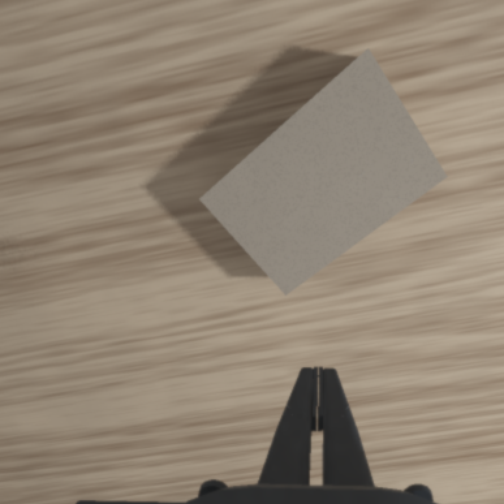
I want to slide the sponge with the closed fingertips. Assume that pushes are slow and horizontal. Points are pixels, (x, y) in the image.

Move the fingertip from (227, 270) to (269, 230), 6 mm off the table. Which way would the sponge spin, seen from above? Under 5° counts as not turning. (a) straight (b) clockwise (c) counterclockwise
a
